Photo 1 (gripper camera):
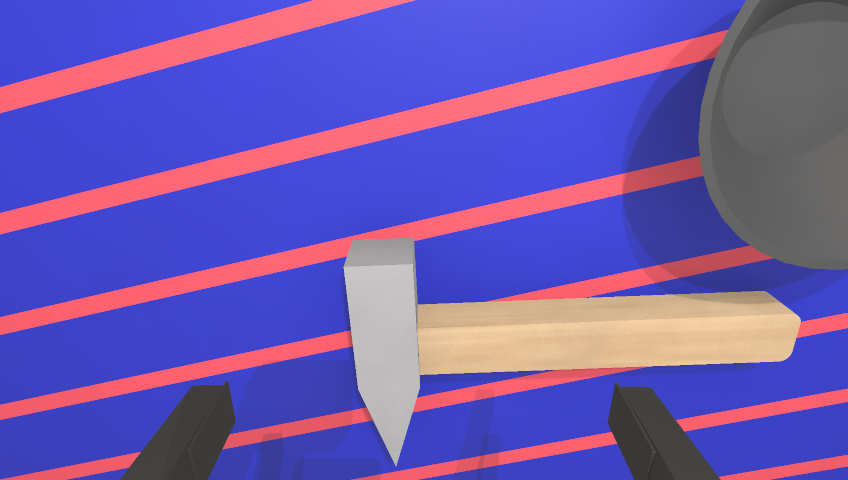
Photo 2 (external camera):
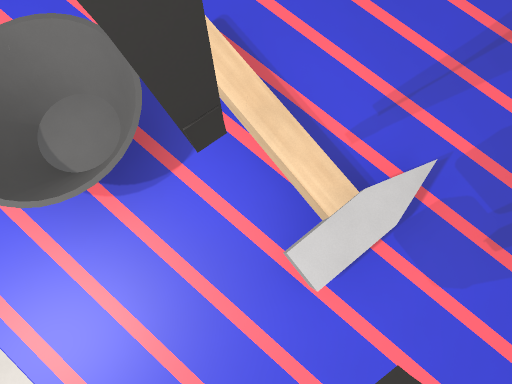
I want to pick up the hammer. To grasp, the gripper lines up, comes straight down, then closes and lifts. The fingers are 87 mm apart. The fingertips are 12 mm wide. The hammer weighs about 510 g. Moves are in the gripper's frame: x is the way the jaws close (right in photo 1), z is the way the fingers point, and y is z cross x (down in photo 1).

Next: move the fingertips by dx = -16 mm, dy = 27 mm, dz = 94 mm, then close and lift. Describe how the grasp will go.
It's held firmly, and lifts cleanly.

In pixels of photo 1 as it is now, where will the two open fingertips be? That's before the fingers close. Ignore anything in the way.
(281, 299) and (486, 300)

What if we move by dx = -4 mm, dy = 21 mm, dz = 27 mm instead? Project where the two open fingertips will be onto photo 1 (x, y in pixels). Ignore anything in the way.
(262, 395) and (555, 396)

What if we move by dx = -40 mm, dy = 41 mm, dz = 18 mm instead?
(139, 467) and (434, 468)
